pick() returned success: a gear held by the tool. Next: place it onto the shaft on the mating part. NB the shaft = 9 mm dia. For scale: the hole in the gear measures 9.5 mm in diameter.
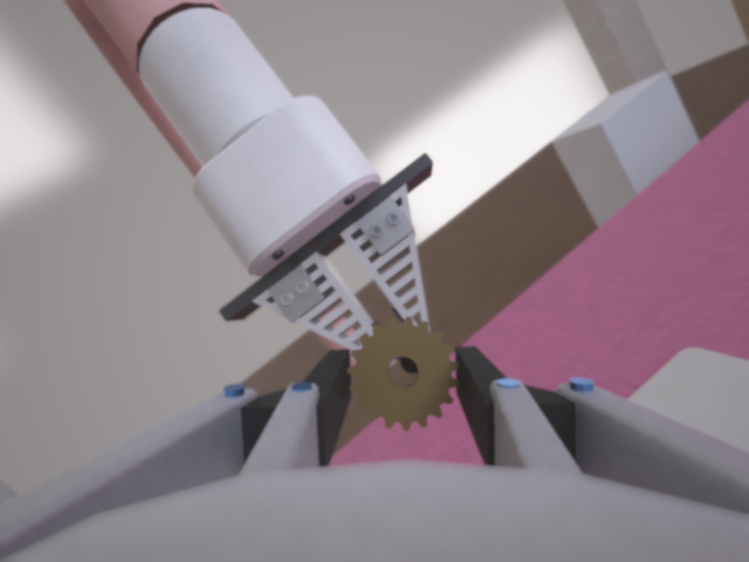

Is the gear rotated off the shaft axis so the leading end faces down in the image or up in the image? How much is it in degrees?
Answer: down, 8°
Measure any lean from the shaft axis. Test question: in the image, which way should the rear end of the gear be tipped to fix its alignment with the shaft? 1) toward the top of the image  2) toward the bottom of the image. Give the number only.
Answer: 2
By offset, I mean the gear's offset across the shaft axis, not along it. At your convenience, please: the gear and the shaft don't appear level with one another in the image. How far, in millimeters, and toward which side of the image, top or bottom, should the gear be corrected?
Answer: Toward the top, 0.9 mm
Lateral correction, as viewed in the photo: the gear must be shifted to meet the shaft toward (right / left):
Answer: Right
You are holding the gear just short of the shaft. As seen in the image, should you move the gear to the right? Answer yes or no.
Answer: Yes
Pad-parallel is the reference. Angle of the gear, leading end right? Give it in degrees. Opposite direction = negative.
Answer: 0
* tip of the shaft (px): [412, 360]
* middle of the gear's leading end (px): [403, 370]
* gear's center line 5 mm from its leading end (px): [403, 371]
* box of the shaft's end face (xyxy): [400, 348, 425, 373]
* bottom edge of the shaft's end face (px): [412, 373]
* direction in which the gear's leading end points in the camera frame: [0.07, 0.15, 0.99]
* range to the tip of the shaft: 15.2 cm
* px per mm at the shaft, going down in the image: 2.8
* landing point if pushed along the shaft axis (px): [402, 363]
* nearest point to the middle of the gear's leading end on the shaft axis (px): [413, 368]
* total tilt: 8°
